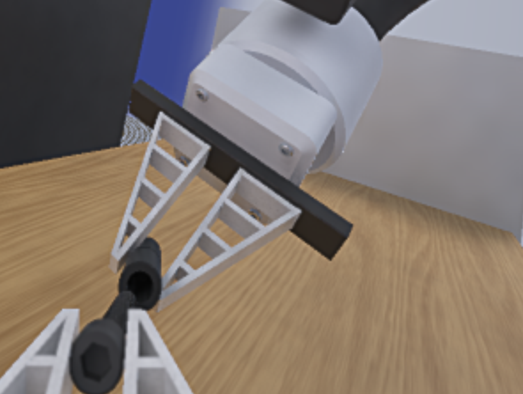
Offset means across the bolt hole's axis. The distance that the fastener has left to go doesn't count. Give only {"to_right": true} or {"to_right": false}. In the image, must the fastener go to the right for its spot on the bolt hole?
{"to_right": true}

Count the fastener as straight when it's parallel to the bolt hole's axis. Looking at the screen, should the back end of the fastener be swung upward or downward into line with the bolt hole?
downward

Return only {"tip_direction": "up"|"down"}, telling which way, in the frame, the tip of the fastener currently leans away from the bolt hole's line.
{"tip_direction": "down"}

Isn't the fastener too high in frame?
No

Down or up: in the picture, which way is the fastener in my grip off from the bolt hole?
down

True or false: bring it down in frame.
False

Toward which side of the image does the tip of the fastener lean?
Right
